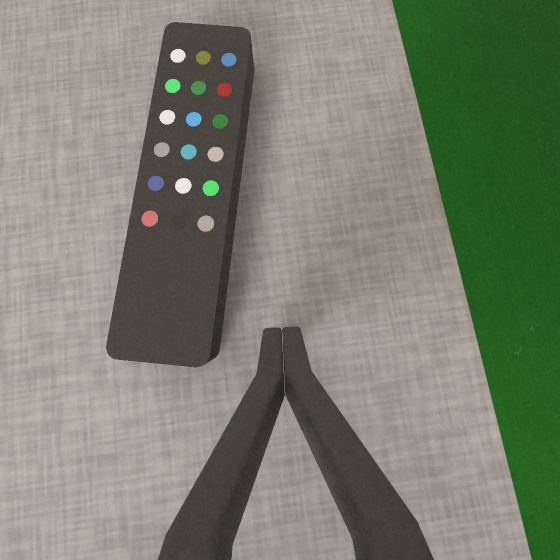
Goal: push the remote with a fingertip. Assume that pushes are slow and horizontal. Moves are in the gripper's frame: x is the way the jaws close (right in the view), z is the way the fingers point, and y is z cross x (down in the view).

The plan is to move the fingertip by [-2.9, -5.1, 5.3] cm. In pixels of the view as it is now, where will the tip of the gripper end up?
[211, 180]

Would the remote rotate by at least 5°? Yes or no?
No

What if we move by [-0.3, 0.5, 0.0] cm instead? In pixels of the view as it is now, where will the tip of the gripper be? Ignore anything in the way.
[274, 350]

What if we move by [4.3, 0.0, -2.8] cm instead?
[414, 404]

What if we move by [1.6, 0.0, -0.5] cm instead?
[322, 351]
